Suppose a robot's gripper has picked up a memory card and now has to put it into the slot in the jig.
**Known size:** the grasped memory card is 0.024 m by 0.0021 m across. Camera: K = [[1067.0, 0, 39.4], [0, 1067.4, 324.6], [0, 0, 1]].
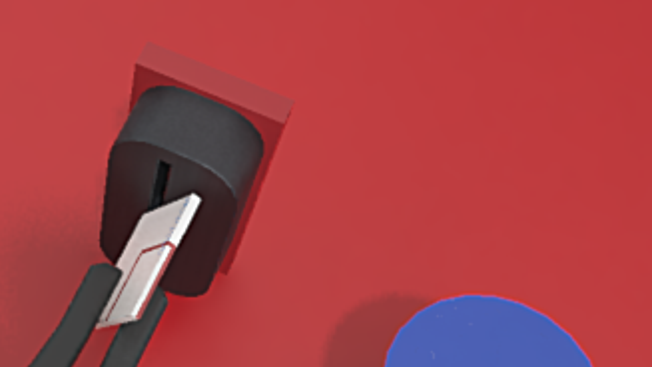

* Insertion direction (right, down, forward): [0.45, -0.82, 0.35]
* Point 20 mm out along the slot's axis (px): (122, 260)
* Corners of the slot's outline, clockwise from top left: (158, 160), (169, 165), (158, 218), (148, 214)
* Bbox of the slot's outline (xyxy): [148, 160, 169, 218]
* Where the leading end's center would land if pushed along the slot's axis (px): (172, 203)
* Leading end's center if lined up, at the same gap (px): (157, 194)

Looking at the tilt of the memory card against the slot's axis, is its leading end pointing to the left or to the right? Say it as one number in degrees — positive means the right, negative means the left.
0

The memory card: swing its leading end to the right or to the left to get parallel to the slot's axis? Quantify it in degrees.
0°
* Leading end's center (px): (170, 206)

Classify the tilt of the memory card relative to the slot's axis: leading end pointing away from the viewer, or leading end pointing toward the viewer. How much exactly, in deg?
4° toward

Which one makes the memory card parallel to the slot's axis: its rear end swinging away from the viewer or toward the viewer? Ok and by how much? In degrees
4° toward
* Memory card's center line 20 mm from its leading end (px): (133, 278)
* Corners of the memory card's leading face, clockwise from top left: (143, 214), (193, 193), (200, 198), (150, 219)
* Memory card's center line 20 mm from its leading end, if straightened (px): (135, 276)
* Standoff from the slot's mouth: 0.9 mm
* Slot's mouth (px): (158, 190)

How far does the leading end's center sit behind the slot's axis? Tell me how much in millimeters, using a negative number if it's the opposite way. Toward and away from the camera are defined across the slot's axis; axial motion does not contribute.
+2.4

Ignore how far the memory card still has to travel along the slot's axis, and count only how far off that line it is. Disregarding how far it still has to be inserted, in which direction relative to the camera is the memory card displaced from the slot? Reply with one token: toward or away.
away

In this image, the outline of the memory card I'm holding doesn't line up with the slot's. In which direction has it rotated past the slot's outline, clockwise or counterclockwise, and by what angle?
Clockwise, 27°.

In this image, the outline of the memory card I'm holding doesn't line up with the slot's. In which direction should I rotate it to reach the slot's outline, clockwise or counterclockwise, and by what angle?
Counterclockwise, 27°.

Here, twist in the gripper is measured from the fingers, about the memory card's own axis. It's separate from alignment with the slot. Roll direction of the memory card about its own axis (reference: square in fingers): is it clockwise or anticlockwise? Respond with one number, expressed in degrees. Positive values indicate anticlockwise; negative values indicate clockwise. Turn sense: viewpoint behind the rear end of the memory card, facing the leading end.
-27
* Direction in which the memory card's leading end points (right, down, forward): [0.46, -0.85, 0.28]
